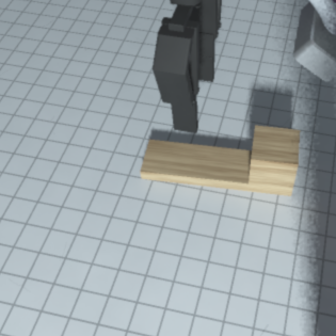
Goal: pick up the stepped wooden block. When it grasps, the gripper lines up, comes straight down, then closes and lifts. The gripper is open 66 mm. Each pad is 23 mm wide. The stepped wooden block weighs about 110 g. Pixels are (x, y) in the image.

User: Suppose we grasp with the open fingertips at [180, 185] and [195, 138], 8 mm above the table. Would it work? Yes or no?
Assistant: Yes
